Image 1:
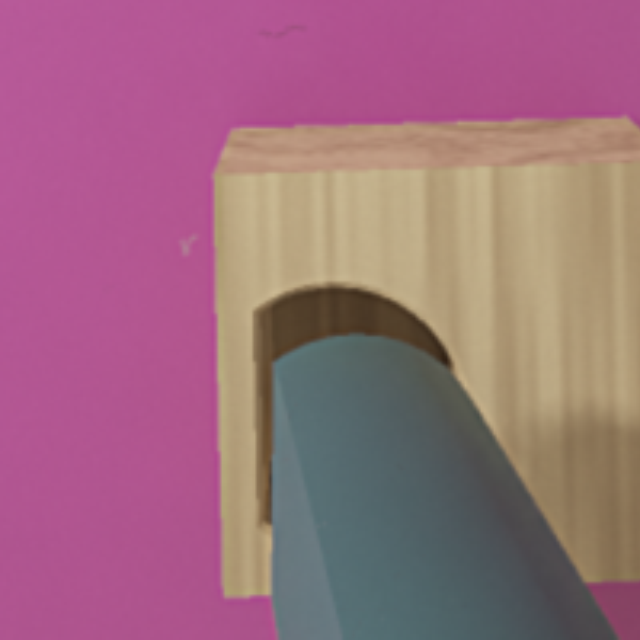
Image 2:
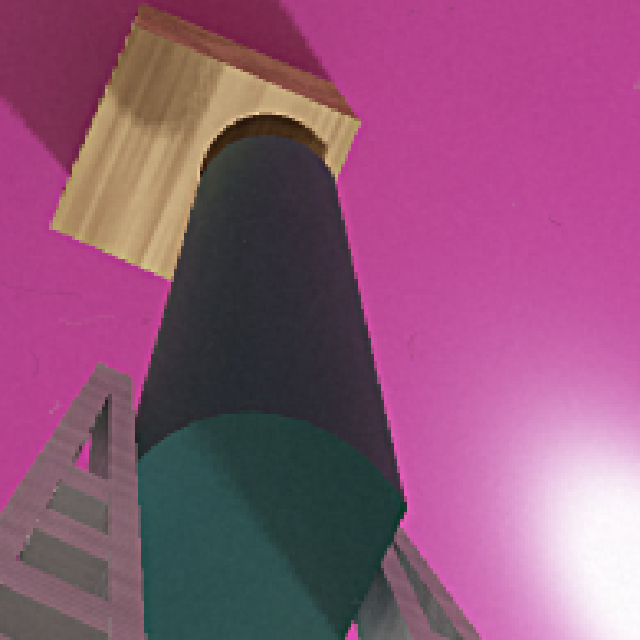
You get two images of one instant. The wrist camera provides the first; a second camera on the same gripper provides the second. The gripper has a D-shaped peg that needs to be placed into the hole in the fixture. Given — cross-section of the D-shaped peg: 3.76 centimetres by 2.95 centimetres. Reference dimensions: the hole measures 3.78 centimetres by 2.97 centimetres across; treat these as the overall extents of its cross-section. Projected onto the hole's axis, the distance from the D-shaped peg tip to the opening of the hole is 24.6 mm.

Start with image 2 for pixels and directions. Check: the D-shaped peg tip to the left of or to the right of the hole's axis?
left
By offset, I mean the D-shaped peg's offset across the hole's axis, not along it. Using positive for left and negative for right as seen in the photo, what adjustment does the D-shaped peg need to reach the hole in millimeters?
-1.6 mm
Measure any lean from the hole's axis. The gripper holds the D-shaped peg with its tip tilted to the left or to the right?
The tip is tilted to the right.
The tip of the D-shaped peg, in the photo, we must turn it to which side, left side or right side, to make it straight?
left
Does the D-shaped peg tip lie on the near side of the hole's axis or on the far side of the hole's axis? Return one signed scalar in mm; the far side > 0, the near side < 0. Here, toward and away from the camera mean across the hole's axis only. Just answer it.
-1.6
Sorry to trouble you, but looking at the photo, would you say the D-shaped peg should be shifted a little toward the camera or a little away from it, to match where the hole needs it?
away
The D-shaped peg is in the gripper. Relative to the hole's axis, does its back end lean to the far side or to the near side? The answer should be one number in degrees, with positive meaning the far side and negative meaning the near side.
-3
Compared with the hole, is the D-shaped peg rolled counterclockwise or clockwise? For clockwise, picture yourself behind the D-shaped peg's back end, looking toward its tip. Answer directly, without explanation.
clockwise
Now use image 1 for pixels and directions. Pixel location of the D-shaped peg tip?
[352, 476]
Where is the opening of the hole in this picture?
[335, 416]
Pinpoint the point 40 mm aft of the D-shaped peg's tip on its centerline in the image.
[392, 595]
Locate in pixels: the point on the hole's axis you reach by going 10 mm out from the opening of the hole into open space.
[335, 438]
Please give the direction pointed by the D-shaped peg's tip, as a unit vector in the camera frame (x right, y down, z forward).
[-0.15, 0.00, 0.99]
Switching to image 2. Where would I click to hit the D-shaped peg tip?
[268, 210]
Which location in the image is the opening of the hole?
[268, 182]
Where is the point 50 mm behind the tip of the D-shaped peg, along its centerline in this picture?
[267, 291]
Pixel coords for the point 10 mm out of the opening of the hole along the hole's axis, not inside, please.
[271, 194]
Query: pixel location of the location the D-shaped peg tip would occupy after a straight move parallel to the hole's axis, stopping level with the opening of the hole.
[260, 178]
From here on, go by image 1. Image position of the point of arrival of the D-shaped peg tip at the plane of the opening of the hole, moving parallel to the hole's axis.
[351, 418]
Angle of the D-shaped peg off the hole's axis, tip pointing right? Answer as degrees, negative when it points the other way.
-6
